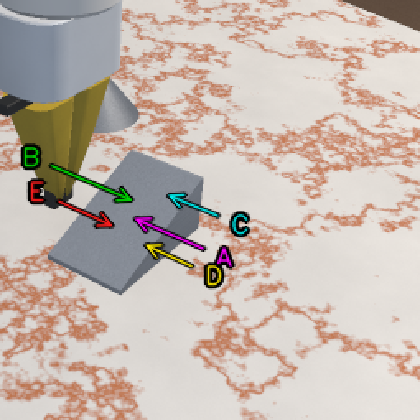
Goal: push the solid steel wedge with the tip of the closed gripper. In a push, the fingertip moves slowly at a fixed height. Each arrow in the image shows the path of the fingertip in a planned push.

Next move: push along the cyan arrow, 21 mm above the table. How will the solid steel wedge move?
It slides, and turns counterclockwise by about 15° (seen from above).
